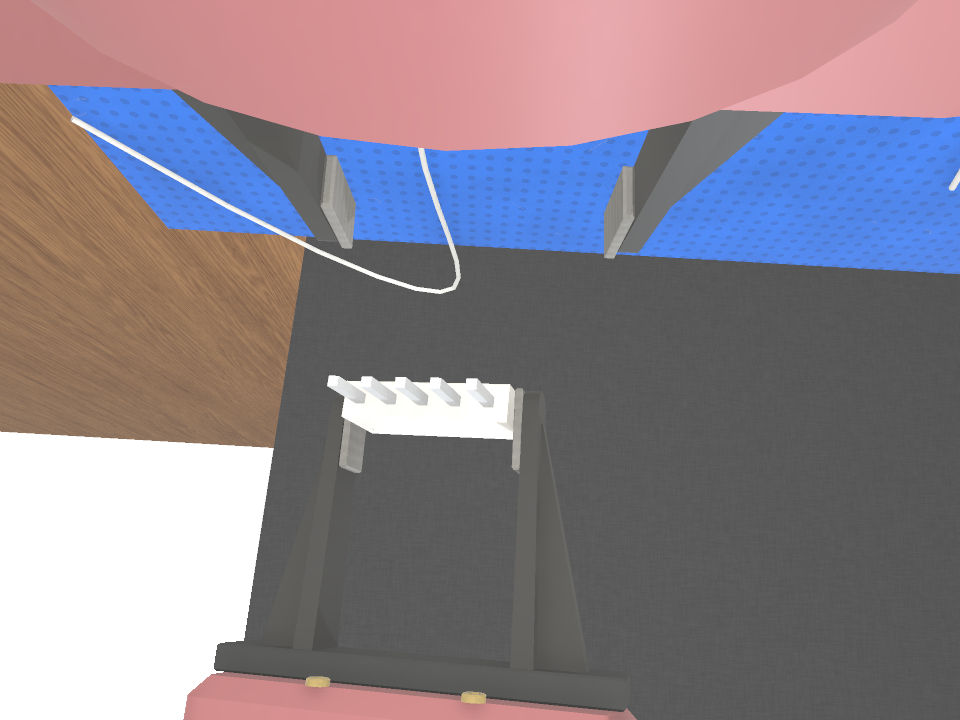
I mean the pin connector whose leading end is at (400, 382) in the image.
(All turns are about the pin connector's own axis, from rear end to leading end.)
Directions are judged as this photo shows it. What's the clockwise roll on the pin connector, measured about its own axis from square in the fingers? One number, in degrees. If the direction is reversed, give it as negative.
2
